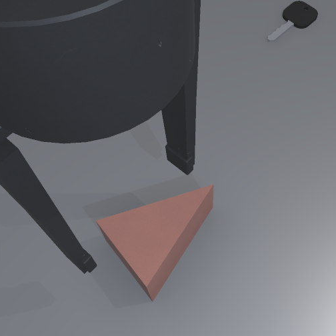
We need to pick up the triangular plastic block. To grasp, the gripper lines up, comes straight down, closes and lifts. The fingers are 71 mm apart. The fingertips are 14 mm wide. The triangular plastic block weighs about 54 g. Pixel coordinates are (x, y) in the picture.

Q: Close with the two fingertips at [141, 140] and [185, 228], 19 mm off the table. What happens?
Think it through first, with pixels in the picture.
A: Way in: a finger hits the triangular plastic block at [193, 215].
Answer: A finger hits the triangular plastic block on the way in.
